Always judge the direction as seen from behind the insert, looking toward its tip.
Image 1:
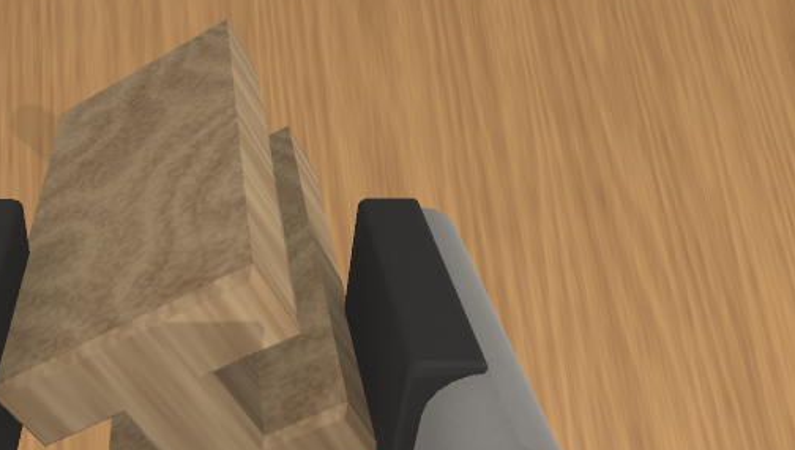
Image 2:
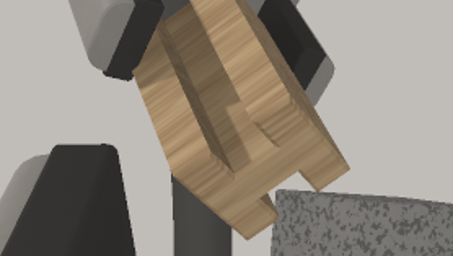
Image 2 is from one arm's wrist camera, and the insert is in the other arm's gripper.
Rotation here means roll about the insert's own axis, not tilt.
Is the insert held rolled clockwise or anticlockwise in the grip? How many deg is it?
30.7° anticlockwise
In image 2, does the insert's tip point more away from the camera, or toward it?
Toward
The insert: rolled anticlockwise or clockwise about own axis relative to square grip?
Anticlockwise
